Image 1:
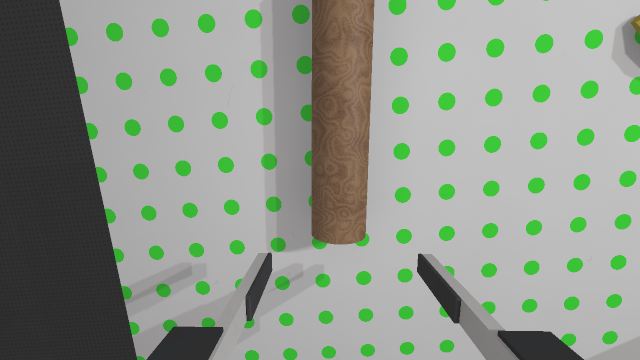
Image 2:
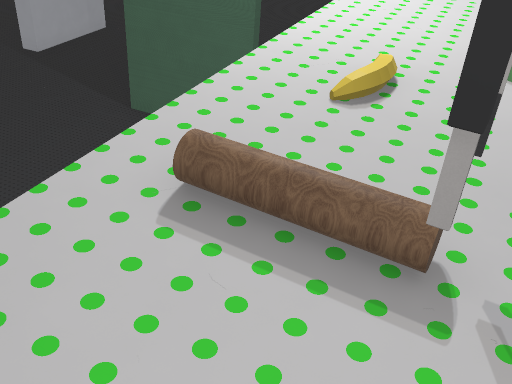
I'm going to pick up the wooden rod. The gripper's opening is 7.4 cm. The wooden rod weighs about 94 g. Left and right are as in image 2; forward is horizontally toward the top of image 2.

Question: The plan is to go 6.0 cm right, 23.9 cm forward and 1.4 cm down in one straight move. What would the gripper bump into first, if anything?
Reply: Nothing
